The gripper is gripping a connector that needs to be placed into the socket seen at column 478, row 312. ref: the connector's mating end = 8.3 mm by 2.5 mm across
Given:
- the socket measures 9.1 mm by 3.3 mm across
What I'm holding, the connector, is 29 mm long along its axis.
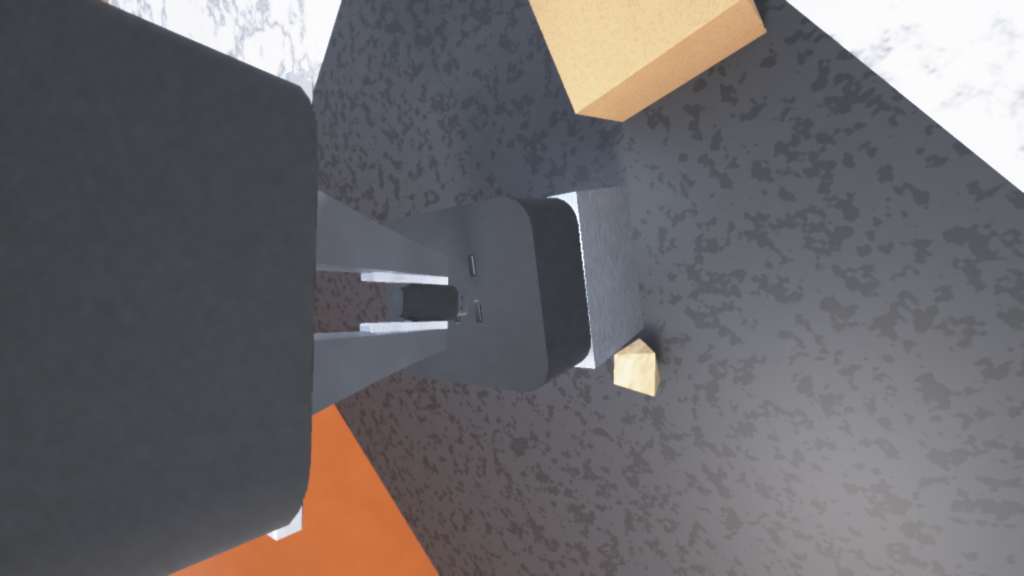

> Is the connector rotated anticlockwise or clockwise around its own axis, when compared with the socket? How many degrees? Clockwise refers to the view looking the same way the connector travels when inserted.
1.4° clockwise
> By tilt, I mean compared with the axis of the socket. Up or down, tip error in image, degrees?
Down 10.1°
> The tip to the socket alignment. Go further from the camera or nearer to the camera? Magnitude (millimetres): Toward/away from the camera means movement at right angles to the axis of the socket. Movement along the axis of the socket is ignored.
3 mm further
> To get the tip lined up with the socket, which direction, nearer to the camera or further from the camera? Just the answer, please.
further
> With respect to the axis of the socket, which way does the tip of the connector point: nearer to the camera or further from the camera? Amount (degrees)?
5.3° further
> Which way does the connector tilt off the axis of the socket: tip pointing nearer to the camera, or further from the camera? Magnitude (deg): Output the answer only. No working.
5.3° further
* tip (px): (465, 303)
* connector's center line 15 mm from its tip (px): (434, 302)
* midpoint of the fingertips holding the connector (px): (442, 302)
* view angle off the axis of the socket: 43.6°
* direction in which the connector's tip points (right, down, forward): [0.57, 0.03, 0.82]
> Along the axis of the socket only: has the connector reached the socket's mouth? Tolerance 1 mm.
no
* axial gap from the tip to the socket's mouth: 8 mm
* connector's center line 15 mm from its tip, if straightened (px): (432, 311)
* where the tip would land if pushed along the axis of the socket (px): (480, 298)
